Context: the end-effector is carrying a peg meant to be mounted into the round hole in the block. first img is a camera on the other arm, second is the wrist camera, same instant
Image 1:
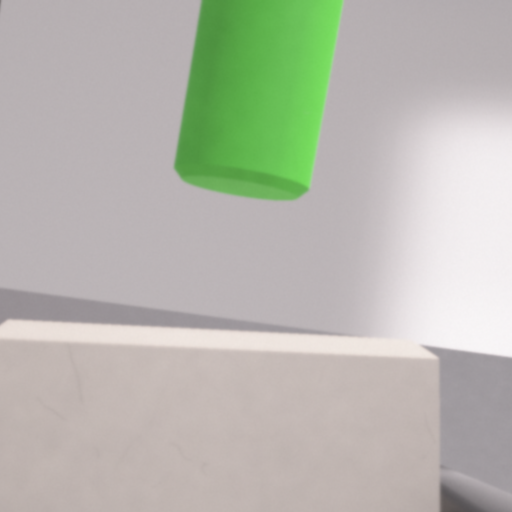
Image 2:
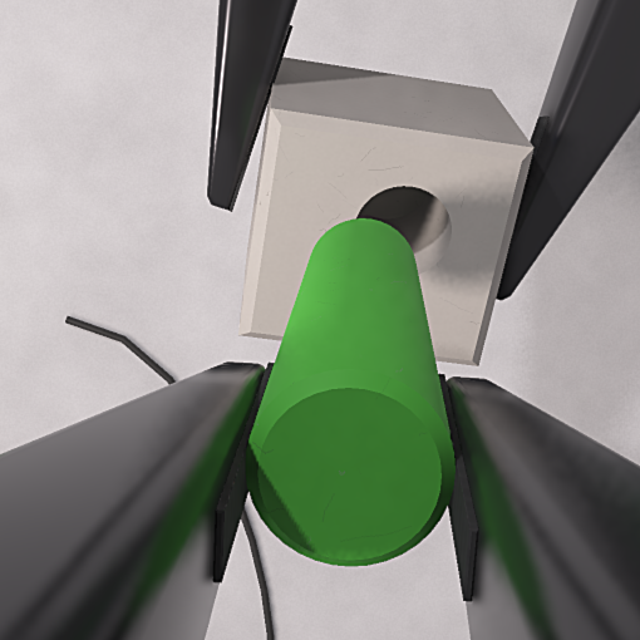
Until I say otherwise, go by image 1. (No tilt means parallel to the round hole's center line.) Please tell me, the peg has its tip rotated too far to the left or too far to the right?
Too far to the left.

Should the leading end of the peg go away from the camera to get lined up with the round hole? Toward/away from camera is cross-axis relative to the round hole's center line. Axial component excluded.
no

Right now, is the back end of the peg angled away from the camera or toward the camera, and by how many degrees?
Toward the camera, 10 degrees
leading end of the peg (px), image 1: (239, 188)
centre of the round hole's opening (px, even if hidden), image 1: (166, 345)
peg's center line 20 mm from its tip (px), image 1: (265, 38)
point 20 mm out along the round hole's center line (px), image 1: (171, 196)
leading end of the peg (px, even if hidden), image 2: (362, 270)
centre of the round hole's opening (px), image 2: (402, 232)
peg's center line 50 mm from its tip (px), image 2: (357, 352)
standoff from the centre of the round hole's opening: 22 mm
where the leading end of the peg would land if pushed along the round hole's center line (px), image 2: (355, 224)
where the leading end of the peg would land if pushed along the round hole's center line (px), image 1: (235, 348)
